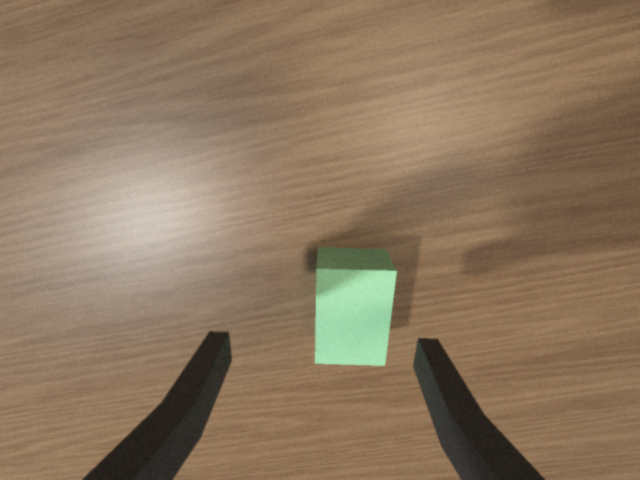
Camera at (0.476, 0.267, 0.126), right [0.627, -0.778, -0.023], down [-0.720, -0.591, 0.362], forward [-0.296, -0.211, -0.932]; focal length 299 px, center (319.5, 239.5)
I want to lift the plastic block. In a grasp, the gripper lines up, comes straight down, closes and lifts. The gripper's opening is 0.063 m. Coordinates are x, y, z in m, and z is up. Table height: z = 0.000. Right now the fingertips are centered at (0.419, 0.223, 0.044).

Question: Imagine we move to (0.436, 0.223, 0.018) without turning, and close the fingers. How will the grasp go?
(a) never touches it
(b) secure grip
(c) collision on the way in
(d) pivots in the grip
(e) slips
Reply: b

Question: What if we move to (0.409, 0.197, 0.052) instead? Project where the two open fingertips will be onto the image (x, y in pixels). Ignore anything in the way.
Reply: (269, 417) and (451, 423)

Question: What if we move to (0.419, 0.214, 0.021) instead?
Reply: (265, 319) and (415, 324)

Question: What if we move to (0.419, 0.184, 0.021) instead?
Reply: (319, 354) and (462, 358)
